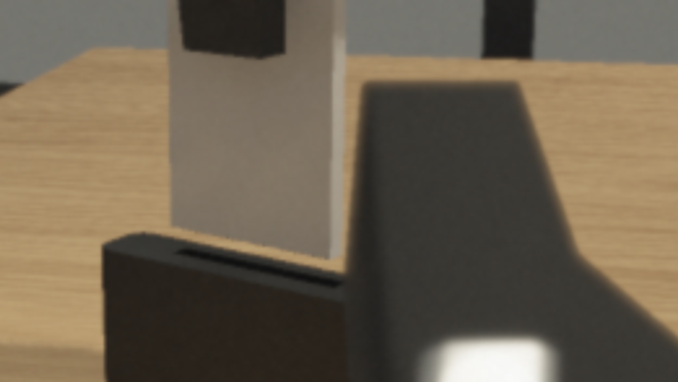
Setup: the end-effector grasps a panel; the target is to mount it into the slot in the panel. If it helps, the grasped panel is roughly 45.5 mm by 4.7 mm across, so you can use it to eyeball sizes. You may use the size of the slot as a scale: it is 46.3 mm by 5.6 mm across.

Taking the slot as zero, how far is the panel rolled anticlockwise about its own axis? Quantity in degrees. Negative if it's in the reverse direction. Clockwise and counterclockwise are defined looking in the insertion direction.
0
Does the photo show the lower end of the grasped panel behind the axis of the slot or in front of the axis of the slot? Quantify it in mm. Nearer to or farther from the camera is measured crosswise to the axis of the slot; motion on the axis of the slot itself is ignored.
behind, 0.6 mm
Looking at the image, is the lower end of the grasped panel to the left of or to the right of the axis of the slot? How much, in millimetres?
left, 0.9 mm
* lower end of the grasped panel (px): [253, 240]
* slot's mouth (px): [257, 267]
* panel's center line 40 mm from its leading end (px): [253, 70]
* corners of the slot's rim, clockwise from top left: [171, 253], [186, 247], [348, 282], [334, 288]
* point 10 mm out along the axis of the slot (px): [257, 225]
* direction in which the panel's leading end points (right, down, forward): [0.00, 0.97, 0.25]
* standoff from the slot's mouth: 6.2 mm
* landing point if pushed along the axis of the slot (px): [253, 266]
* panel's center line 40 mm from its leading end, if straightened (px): [252, 70]
